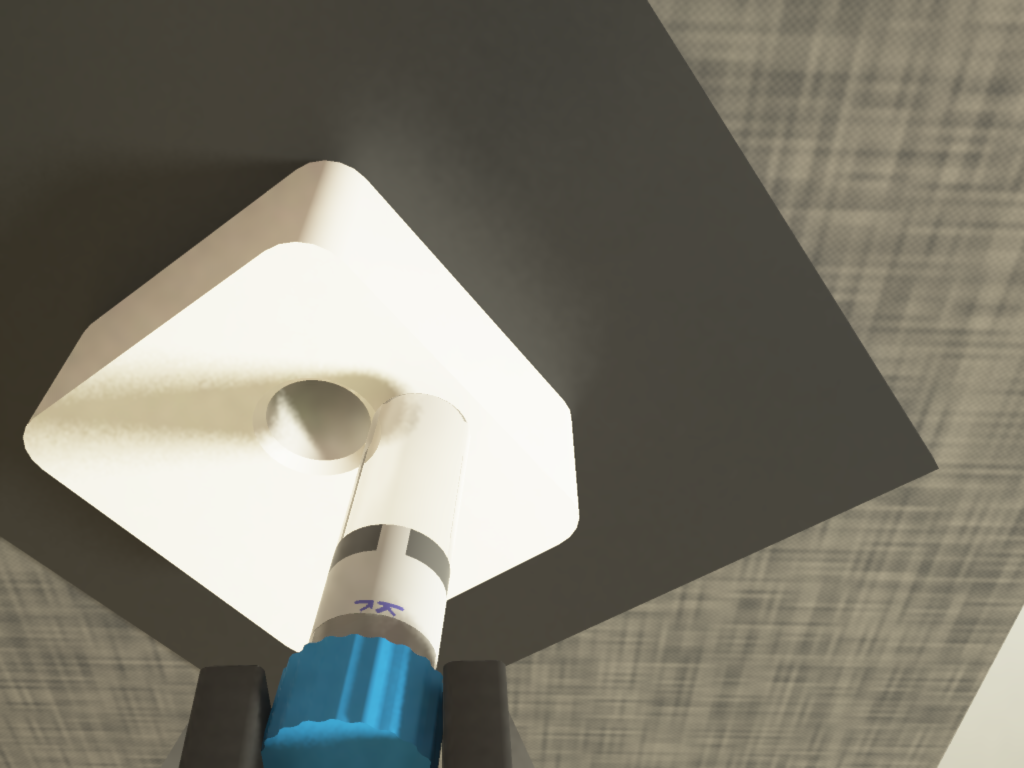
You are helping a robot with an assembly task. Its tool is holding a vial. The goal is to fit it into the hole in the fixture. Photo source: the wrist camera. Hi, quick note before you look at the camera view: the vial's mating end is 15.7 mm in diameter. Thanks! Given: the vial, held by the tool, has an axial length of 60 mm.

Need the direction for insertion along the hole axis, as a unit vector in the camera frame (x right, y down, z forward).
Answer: [0.00, -0.61, 0.80]

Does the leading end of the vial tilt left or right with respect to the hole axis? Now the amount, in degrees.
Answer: Right, 4°

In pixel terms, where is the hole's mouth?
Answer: (317, 428)

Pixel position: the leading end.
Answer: (421, 428)

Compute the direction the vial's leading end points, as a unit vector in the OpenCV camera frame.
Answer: [0.06, -0.59, 0.81]

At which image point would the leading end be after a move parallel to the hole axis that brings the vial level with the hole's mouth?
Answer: (423, 407)

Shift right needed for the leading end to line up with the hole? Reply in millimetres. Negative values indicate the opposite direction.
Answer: -16.5

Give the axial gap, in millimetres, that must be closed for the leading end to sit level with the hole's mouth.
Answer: 5.3 mm

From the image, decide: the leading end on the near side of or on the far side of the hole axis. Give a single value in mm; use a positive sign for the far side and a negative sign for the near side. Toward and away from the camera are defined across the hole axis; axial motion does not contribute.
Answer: -8.2

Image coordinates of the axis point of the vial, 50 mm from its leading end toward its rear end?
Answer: (363, 696)
